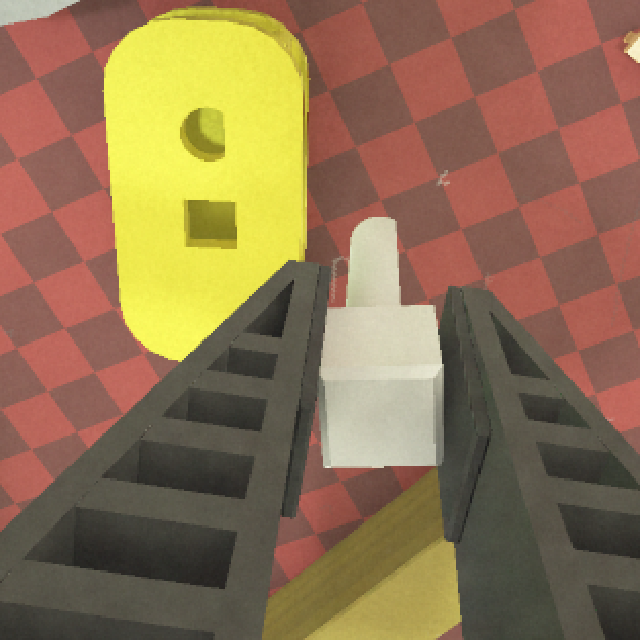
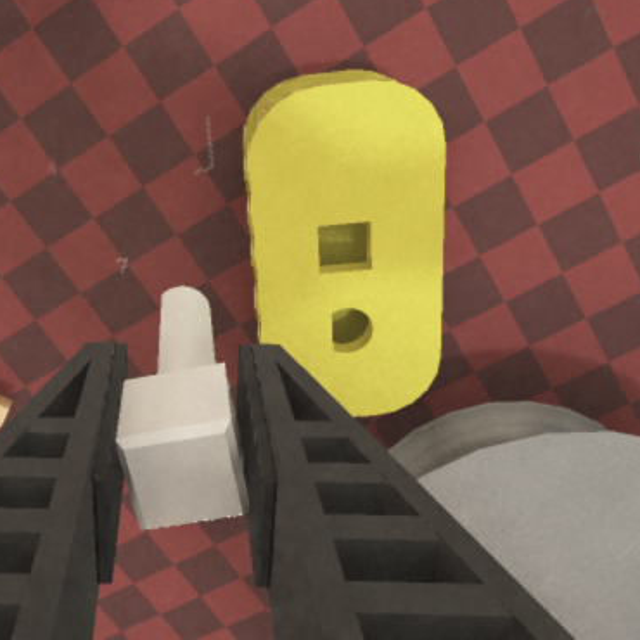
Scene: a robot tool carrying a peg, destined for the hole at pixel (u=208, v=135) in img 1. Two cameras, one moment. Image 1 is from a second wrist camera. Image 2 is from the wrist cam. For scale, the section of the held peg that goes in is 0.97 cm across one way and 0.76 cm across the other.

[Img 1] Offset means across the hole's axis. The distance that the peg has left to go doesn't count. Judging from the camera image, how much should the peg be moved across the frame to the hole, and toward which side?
33 mm toward the left

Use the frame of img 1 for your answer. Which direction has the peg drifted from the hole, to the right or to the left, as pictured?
It has drifted to the right.

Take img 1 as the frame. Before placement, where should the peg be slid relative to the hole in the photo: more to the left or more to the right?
It should be slid more to the left.

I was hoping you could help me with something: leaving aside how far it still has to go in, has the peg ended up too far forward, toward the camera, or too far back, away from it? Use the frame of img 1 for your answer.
back

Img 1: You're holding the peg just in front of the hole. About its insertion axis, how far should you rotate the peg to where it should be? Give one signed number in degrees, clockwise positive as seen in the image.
+6°

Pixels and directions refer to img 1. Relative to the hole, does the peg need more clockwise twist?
Yes.
